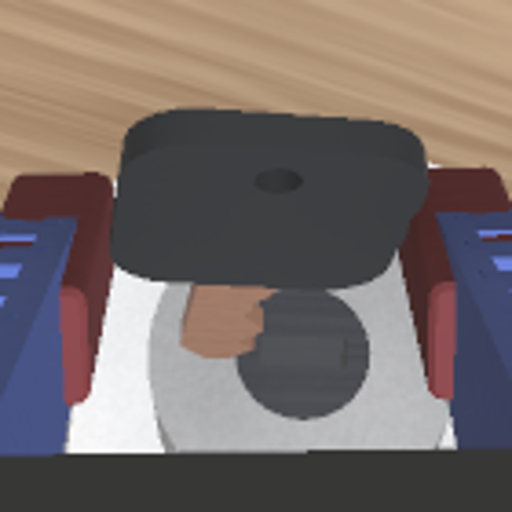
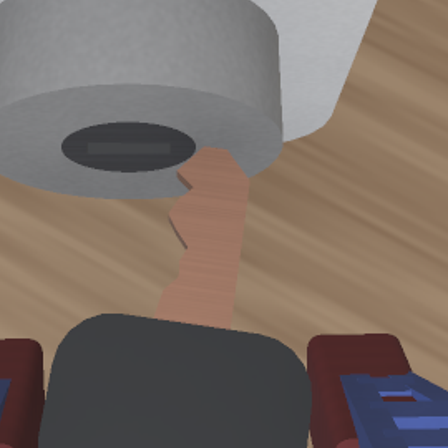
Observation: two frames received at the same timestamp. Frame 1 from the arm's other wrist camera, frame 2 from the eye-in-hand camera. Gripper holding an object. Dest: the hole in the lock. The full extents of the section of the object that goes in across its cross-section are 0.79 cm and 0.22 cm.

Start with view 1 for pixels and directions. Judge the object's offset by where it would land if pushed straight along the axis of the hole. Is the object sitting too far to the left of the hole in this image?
Yes

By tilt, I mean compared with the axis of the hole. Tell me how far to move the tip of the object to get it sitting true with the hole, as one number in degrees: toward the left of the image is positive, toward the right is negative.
-9°
